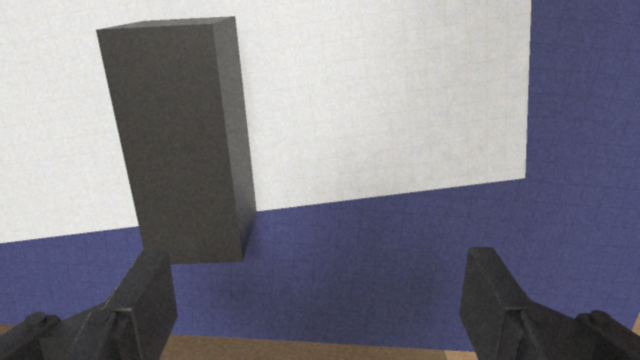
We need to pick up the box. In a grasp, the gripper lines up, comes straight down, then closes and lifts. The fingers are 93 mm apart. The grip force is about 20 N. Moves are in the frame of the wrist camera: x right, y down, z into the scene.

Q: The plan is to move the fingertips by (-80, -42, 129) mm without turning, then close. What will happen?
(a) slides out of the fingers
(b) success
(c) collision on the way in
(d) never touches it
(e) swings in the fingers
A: b

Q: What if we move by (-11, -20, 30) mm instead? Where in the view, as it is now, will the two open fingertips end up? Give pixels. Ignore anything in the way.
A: (169, 214) and (411, 214)

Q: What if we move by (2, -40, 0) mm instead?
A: (178, 159) and (467, 158)

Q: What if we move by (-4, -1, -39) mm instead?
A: (105, 315) and (494, 314)

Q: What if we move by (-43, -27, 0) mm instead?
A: (39, 199) and (328, 198)

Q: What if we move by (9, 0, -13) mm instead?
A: (190, 293) and (506, 292)

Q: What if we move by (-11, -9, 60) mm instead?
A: (192, 233) and (398, 232)

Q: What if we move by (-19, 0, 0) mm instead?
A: (114, 283) and (404, 282)

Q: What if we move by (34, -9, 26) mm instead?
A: (284, 245) and (530, 244)
